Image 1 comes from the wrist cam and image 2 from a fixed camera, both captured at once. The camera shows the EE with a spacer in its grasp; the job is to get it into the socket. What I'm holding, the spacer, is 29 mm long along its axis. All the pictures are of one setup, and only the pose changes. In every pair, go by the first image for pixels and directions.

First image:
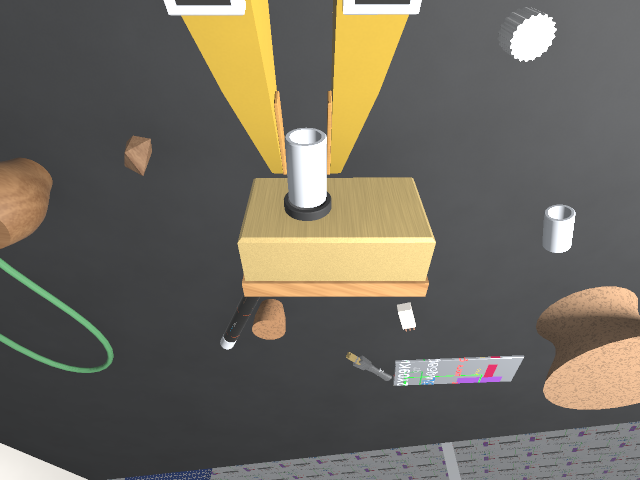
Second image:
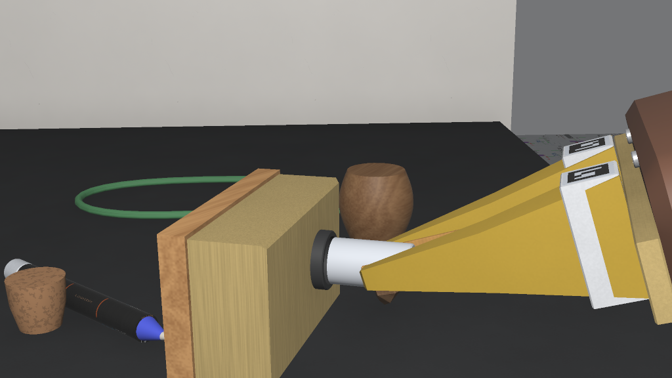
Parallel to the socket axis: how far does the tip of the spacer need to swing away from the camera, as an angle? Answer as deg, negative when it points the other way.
0

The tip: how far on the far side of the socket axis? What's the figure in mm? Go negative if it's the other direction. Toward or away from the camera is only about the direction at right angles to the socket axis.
0.0

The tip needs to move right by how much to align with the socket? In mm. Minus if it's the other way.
0.0
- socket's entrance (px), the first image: (307, 198)
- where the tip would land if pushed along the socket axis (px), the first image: (307, 198)
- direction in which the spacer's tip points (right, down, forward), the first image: [0.00, 0.75, 0.67]

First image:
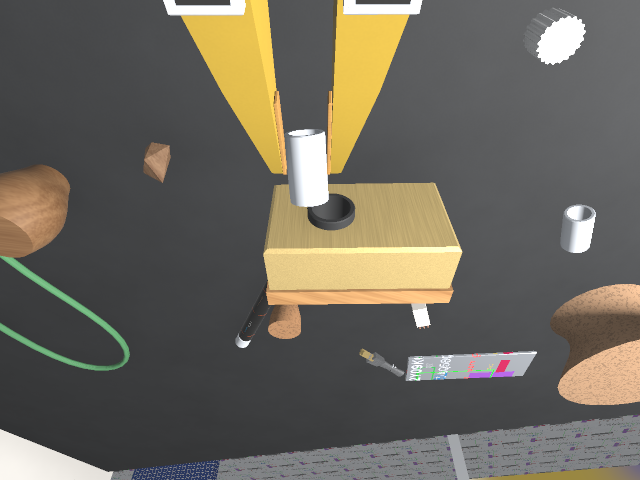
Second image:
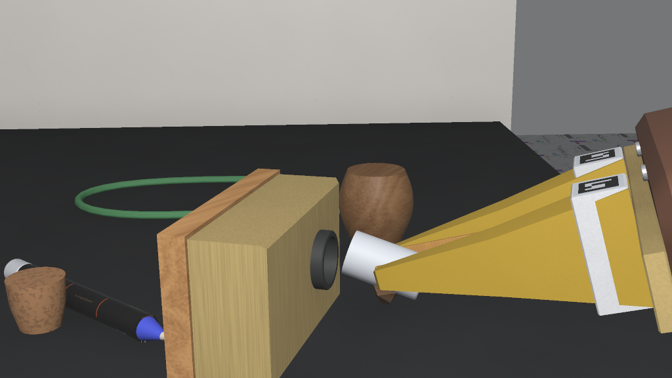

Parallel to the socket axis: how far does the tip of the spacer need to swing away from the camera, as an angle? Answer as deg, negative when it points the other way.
+17

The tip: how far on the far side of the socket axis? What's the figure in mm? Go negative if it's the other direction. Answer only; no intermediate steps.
-0.2

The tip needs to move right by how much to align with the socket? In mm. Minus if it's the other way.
+9.5
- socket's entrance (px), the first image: (331, 207)
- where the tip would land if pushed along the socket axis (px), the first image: (309, 207)
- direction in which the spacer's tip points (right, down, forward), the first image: [0.06, 0.89, 0.44]

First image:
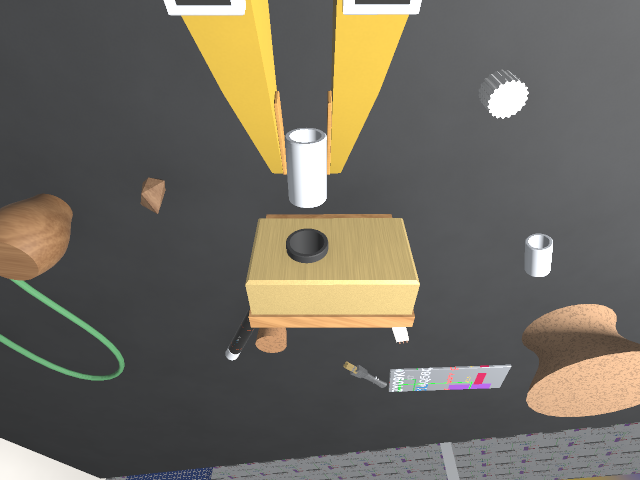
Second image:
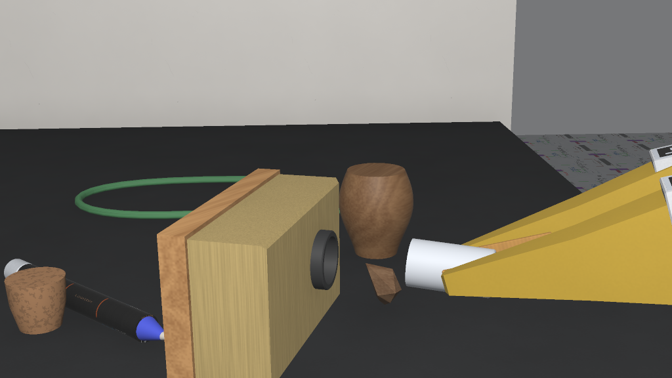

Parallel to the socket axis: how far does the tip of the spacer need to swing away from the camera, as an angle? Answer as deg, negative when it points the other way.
+3

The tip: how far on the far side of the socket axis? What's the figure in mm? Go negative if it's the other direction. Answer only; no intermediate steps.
-2.3

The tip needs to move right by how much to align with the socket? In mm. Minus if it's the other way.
-1.0
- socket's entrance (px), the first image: (307, 241)
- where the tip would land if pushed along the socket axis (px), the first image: (309, 244)
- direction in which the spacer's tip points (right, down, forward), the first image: [0.01, 0.77, 0.63]

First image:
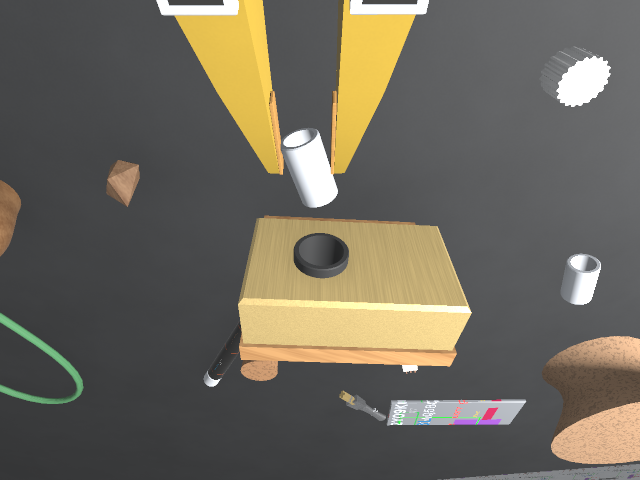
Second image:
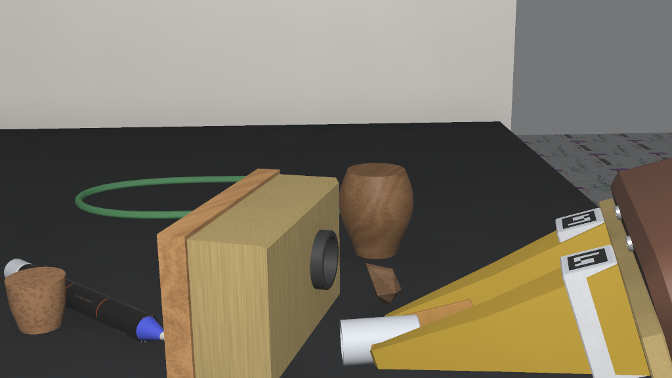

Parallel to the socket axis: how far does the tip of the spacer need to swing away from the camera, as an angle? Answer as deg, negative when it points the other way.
-3

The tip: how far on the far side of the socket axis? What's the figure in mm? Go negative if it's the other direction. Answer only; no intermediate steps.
+32.4

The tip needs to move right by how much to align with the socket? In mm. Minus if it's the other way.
+2.4
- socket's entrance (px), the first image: (321, 250)
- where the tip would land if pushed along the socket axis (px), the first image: (319, 201)
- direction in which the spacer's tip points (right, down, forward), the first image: [0.29, 0.71, 0.65]
